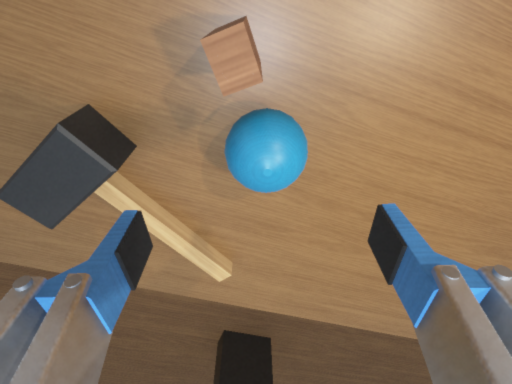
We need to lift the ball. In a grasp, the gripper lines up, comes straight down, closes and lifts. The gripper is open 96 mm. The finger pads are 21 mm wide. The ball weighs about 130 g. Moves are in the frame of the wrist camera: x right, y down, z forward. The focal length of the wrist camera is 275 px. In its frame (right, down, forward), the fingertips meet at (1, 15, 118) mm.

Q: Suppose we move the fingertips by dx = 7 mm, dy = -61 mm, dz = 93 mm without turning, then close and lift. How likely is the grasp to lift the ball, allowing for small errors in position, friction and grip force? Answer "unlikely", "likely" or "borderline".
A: unlikely

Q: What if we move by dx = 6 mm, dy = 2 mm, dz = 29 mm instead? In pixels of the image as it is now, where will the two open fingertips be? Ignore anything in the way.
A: (179, 225) and (359, 220)

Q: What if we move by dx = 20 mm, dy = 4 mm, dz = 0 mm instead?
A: (194, 237) and (419, 232)
